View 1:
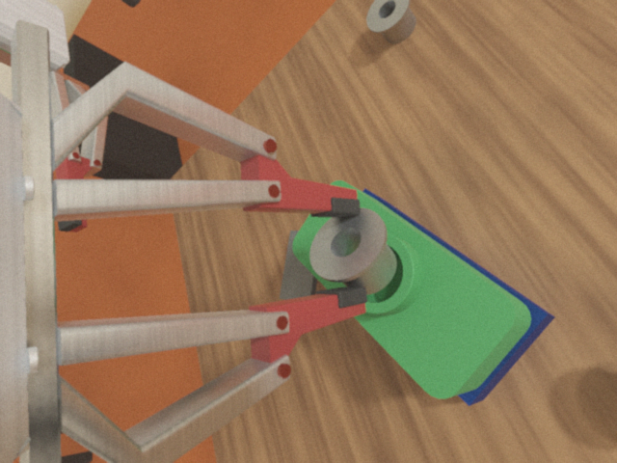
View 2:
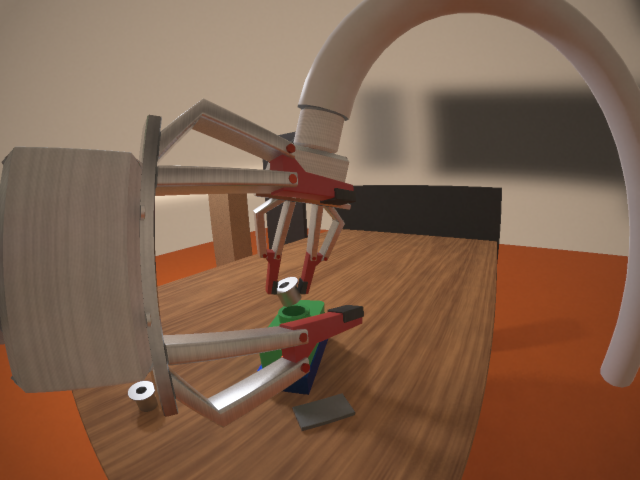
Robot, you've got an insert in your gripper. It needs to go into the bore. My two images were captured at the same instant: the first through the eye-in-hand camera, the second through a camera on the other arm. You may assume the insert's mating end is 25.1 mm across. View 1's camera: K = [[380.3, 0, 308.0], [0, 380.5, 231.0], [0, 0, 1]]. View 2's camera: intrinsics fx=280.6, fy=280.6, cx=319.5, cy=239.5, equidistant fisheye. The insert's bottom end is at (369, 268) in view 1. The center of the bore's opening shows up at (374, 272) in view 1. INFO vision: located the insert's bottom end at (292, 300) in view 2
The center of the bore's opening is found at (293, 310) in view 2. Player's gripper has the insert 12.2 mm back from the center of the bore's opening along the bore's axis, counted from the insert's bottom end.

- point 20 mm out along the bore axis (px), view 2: (292, 295)
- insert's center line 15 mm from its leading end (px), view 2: (286, 290)
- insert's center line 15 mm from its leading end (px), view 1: (353, 251)
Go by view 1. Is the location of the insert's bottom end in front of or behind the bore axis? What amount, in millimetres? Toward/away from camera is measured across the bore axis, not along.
4.0 mm in front
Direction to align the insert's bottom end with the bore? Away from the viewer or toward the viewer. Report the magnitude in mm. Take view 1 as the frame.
4.0 mm away
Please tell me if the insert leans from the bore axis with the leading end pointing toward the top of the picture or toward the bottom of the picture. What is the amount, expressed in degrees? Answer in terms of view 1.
20.0 degrees down
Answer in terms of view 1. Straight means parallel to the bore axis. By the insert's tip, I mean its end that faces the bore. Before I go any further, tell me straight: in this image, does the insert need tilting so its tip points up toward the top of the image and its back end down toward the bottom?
Yes
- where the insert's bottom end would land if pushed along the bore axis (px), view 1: (382, 272)
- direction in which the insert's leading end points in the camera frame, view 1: [0.53, 0.54, 0.65]
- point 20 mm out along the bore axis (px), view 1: (352, 265)
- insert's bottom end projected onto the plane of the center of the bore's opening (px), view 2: (292, 309)
